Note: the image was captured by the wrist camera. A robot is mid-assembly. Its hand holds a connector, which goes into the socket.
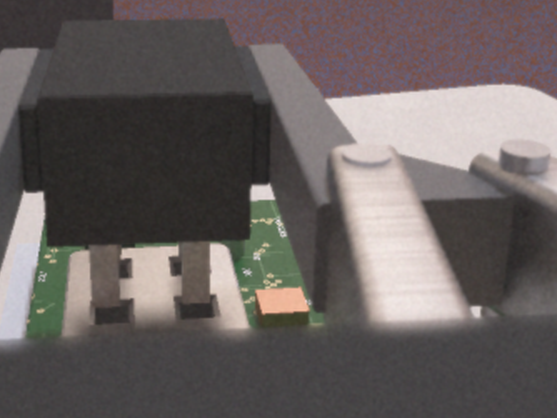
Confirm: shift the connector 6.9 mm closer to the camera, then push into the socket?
Yes. It's already straight, so go ahead.

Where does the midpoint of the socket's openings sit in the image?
(154, 308)

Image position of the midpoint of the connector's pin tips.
(150, 254)

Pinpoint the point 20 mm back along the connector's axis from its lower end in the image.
(146, 127)

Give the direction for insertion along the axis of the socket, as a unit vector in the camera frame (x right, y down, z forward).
[-0.01, 0.94, 0.34]

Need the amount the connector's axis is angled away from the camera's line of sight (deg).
61.5

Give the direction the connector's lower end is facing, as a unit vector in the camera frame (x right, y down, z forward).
[-0.01, 0.94, 0.34]

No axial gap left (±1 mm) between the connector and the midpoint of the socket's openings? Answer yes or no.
no

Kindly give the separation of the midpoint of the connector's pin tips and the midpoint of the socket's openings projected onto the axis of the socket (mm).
4.9

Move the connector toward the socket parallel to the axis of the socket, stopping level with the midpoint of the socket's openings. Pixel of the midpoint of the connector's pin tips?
(150, 283)
